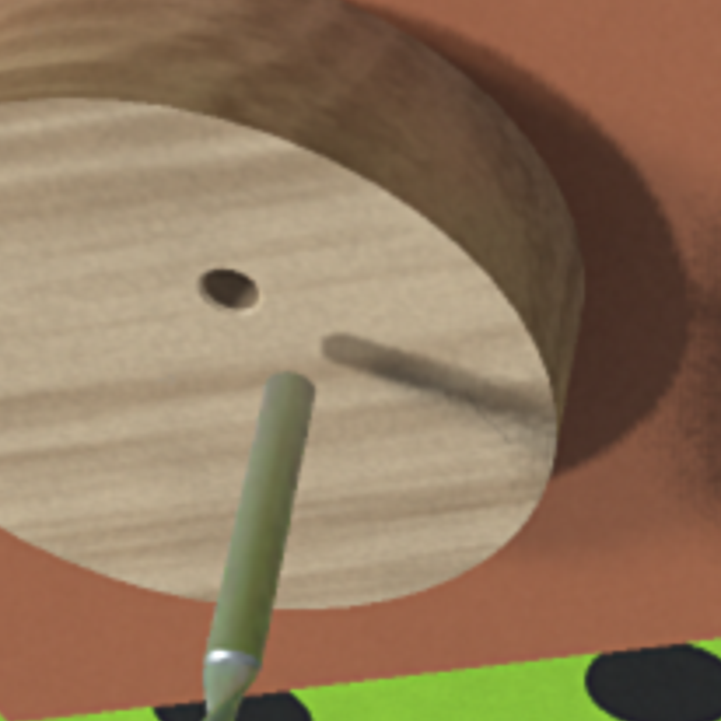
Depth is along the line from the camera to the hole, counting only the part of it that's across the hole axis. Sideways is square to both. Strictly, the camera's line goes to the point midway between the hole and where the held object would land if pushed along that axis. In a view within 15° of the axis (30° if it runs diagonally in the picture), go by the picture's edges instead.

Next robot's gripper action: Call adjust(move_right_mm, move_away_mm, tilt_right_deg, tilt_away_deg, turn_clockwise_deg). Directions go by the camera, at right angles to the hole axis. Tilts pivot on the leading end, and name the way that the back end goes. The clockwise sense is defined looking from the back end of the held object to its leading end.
adjust(-7.0, -2.3, -5, -2, 0)
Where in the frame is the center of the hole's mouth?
(230, 292)
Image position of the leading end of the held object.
(291, 384)
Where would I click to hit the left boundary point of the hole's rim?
(202, 282)
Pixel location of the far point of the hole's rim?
(224, 310)
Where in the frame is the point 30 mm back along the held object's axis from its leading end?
(231, 672)
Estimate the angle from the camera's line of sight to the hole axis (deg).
45°
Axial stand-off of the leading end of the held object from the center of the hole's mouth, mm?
5.8 mm
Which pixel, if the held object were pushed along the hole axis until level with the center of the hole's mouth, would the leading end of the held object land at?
(307, 339)
